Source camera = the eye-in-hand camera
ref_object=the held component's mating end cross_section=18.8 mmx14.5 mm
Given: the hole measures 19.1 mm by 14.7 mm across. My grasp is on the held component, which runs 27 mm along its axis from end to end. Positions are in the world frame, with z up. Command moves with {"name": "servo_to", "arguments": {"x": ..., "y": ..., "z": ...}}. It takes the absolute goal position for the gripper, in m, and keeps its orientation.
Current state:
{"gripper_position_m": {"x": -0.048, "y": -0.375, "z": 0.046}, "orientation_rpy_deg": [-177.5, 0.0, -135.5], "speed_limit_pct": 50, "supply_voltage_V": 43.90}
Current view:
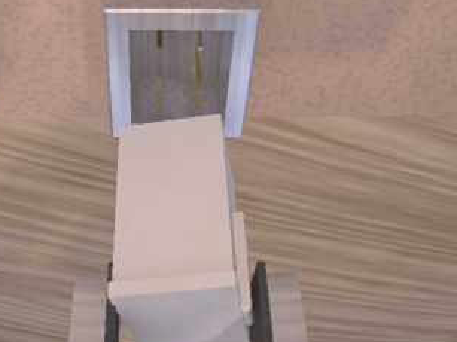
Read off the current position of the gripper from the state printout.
{"x": -0.048, "y": -0.375, "z": 0.046}
